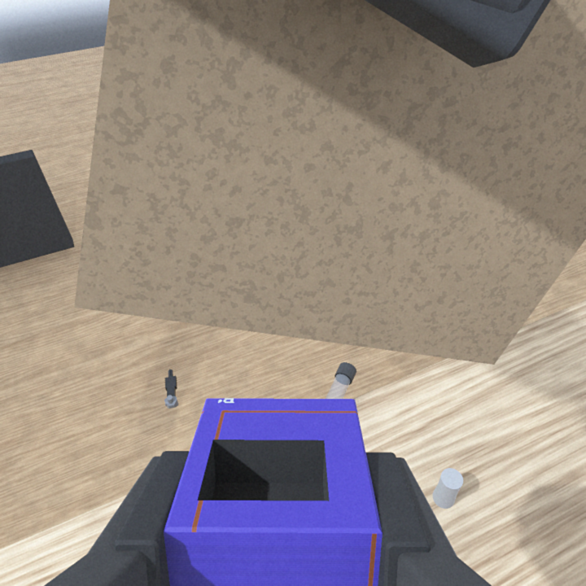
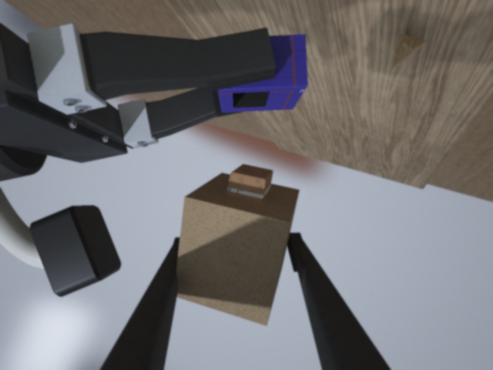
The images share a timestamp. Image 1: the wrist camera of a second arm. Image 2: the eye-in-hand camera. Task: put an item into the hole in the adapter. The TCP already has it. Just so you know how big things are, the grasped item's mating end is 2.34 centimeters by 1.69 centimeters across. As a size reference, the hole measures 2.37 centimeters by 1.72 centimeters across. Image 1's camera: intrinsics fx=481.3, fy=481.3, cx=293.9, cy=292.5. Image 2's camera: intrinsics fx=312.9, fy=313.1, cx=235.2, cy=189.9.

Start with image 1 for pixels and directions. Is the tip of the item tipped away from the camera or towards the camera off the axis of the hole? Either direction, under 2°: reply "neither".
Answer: away
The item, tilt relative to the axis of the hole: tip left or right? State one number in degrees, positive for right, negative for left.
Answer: -18
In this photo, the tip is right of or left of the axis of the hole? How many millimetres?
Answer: 0.0 mm
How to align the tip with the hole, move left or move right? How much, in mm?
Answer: 0.0 mm
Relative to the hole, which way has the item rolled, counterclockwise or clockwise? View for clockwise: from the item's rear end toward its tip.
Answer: counterclockwise
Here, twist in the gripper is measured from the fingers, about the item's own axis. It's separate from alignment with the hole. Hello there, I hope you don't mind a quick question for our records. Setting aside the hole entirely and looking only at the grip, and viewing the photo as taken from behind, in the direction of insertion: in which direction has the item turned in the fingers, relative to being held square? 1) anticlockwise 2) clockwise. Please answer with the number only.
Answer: 1
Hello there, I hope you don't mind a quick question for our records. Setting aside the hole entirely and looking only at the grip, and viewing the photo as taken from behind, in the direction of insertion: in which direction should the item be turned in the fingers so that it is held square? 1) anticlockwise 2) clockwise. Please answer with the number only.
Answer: 2
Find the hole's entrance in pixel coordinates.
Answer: (266, 467)
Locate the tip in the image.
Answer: (262, 301)
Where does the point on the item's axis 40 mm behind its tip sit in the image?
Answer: (352, 54)
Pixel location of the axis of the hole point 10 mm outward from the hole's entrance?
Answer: (265, 424)
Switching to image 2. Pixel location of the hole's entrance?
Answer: (250, 100)
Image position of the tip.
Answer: (253, 170)
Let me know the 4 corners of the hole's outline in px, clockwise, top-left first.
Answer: (232, 93), (270, 91), (265, 106), (233, 108)
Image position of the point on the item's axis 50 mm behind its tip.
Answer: (237, 260)
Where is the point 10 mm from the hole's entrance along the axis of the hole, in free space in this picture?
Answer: (251, 120)
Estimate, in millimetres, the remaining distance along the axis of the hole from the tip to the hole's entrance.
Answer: 35.0 mm
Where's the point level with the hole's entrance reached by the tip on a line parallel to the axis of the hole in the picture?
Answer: (250, 100)
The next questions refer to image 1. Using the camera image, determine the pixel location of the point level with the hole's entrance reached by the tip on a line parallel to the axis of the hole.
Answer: (266, 467)
